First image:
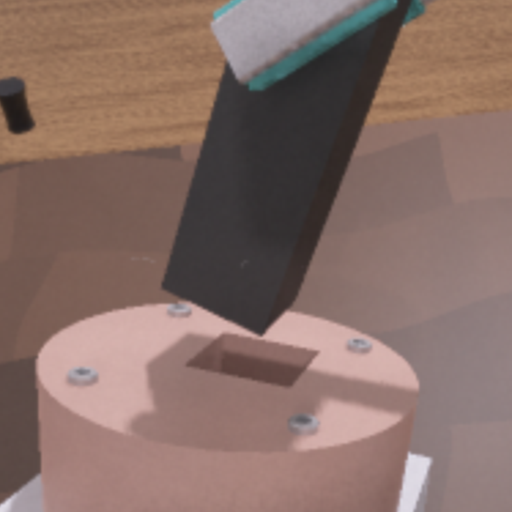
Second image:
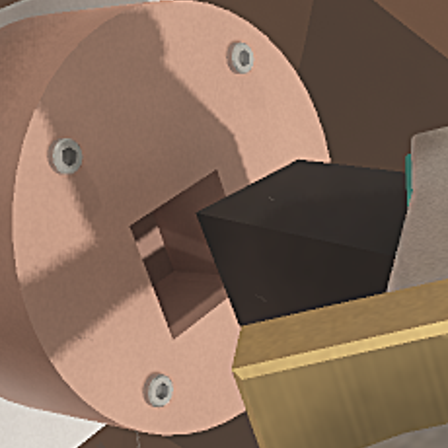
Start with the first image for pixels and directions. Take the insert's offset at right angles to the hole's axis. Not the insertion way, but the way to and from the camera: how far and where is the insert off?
2 mm too far from the camera

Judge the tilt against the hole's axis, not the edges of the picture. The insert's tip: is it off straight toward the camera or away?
Away, by 8°.

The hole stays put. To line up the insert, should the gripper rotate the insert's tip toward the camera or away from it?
Rotate the tip 8° toward the camera.

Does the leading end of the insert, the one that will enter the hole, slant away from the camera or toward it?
away

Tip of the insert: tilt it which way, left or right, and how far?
14° to the right

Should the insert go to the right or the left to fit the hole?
It should go to the right.

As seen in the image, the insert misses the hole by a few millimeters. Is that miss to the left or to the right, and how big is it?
To the left, 6 mm

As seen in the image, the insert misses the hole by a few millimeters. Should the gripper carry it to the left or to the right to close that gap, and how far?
To the right, 6 mm
